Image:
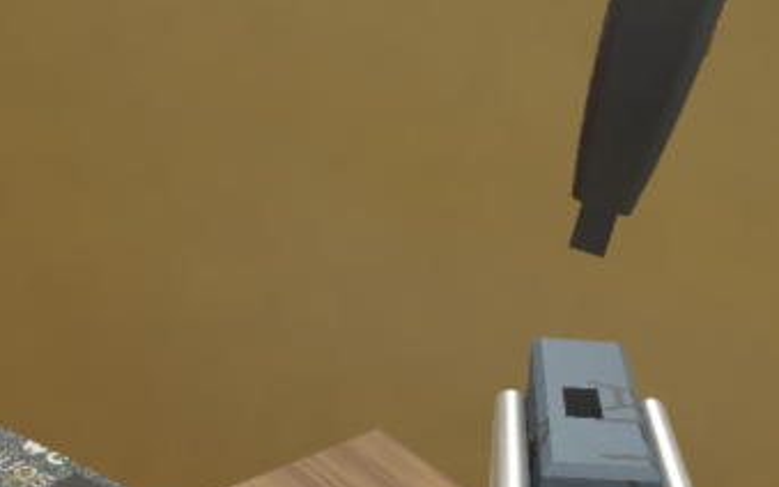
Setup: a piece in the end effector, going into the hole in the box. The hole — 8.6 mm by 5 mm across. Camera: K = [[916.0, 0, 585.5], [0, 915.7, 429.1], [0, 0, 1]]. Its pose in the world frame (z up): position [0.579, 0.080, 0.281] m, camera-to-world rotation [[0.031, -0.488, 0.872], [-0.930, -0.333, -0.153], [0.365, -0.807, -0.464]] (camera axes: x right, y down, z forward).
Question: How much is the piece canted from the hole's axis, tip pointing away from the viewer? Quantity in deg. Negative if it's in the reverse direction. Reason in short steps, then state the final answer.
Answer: If it were straight, the piece would be seen about 72° from end-on
It's seen about 71° from end-on
Its rear end leans 72 - 71 = 1° toward the viewer, so its tip points away from the viewer
Answer: 1
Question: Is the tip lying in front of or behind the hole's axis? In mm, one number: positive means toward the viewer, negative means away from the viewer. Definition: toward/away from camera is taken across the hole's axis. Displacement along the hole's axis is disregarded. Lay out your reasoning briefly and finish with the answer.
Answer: Tip at (588, 242), hole at (582, 402)
Gap along the axis ≈ 21.1 mm
Pushed straight in, it lands at (570, 392)
Its miss has a component of 8.7 px away from the viewer
Scale that way ≈ 3.4 px/mm
Offset = 8.7 / 3.4 = 2.6 mm
Answer: -2.6
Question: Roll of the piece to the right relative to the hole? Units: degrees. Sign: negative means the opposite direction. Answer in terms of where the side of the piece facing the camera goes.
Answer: -10
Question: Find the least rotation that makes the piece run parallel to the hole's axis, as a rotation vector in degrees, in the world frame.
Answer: [-11, 1, 0]
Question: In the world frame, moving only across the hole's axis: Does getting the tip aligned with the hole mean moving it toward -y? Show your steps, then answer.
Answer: Move to the right ≈ 1.7 mm, along [-0.02, -0.97, 0.26]
Move away from the viewer ≈ -2.6 mm, along [1.00, -0.01, 0.00]
y: 1.7 × -0.97 + -2.6 × -0.01 = -1.6 mm
Answer: yes
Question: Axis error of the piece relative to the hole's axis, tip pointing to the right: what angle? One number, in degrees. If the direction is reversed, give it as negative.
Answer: -11
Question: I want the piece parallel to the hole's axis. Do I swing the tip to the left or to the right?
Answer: right
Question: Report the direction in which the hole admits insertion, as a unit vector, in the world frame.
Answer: [0.00, -0.26, -0.97]
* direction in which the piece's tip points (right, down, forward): [-0.29, 0.82, 0.49]
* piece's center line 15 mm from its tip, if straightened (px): (603, 118)
